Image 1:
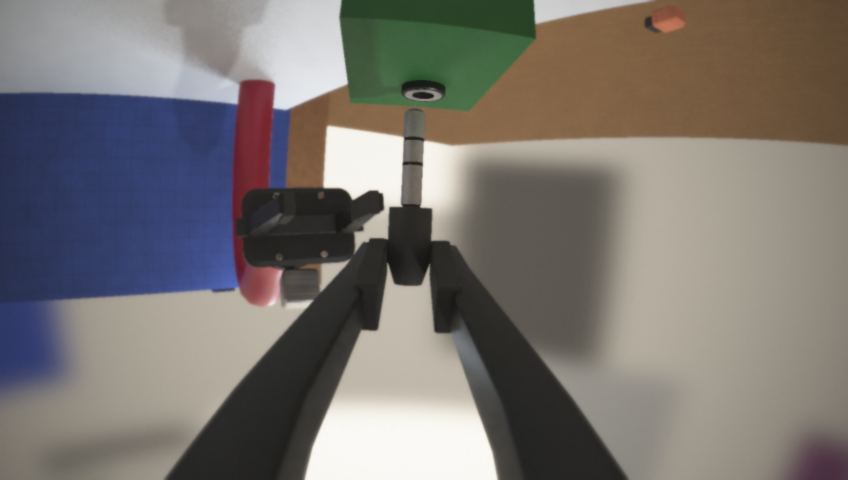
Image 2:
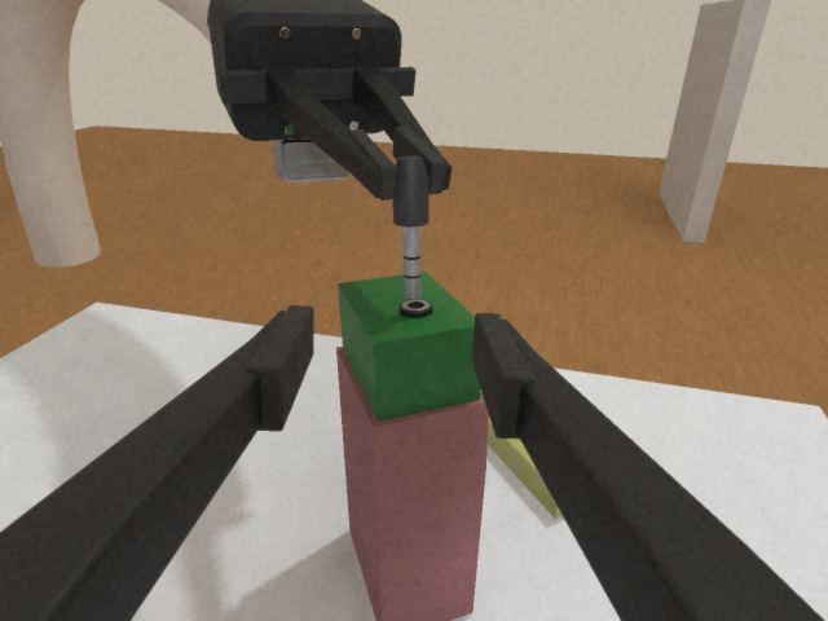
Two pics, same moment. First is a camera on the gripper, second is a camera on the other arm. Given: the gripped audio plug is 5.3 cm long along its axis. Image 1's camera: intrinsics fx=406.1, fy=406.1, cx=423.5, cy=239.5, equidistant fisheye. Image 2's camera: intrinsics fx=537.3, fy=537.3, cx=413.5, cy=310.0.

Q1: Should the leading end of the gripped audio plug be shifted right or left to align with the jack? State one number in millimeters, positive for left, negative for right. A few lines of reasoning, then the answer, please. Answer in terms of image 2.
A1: Tip at (412, 297), jack at (416, 305)
Gap along the axis ≈ 4.4 mm
Pushed straight in, it lands at (413, 308)
Its miss has a component of 3.0 px left
Scale that way ≈ 2.54 px/mm
Offset = 3.0 / 2.54 = 1.2 mm
Answer: -1.2
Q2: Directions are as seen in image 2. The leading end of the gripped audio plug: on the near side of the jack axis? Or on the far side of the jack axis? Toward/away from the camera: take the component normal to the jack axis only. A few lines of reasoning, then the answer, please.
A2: Image 2: tip at (412, 297), jack at (416, 305)
Image 1: tip at (415, 110), jack at (423, 95)
Let g be the gap along the axis, d the offset away from image 2's camera, and s the offset to the right in image 2
s ≈ -1.2 mm
In image 2 it looks 2.9 mm out along the axis: 0.92 g + 0.4 d = 2.9
In image 1 it looks 4.8 mm out along the axis: 0.95 g - 0.29 d + 0.14 s = 4.8
Solving: g = 4.4 mm, d = -2.8 mm
Answer: near side
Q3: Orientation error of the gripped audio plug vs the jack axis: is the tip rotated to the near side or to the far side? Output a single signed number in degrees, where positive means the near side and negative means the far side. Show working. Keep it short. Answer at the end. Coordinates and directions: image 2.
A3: If it were straight, the gripped audio plug would be seen about 67° from end-on
It's seen about 67° from end-on
Its rear end leans 67 - 67 = 0°
Answer: 0
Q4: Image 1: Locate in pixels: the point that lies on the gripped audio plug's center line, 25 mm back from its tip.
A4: (411, 191)
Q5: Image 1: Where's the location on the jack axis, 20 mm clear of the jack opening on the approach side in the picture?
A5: (420, 159)
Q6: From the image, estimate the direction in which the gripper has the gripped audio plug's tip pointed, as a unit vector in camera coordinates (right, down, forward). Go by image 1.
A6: [0.04, -1.00, -0.03]
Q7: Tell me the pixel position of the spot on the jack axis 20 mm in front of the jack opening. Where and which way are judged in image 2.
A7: (415, 257)
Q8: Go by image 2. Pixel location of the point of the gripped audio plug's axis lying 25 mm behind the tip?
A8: (411, 235)
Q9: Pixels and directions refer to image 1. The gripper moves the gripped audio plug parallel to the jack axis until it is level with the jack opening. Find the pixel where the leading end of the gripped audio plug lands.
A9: (415, 97)
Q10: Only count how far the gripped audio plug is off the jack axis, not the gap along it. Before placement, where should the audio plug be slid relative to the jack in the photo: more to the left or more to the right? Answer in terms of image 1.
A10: It should be slid more to the right.
